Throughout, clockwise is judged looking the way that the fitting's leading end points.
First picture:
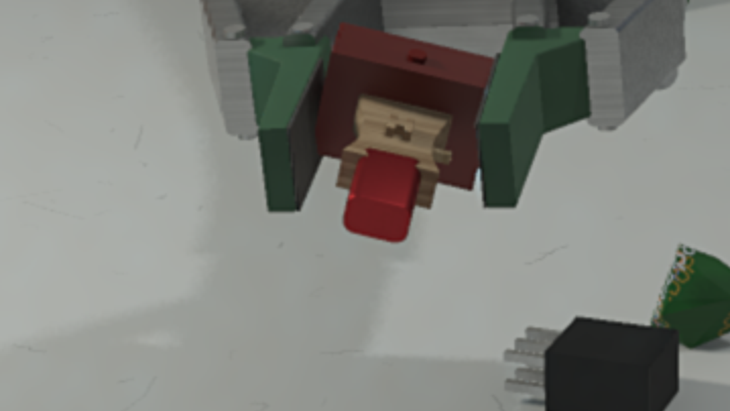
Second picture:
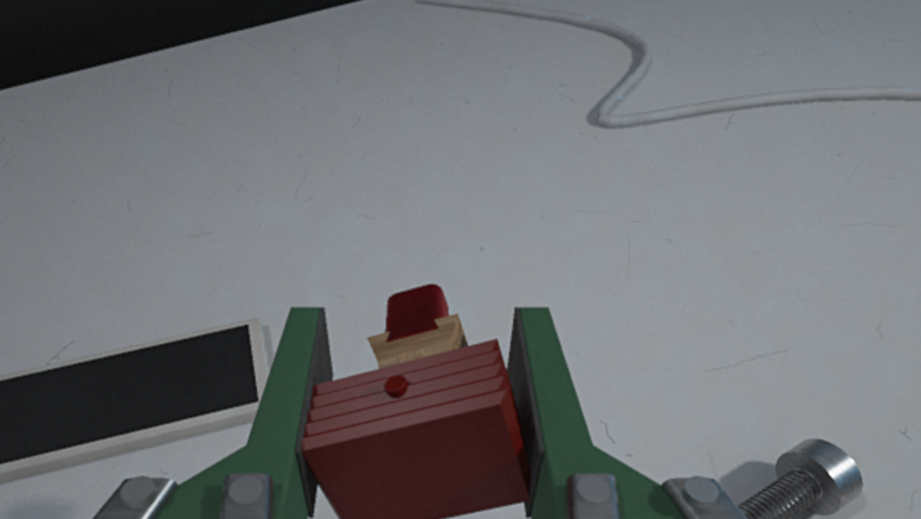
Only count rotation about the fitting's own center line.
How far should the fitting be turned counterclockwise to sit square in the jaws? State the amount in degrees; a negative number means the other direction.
-17

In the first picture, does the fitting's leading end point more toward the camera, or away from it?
Toward
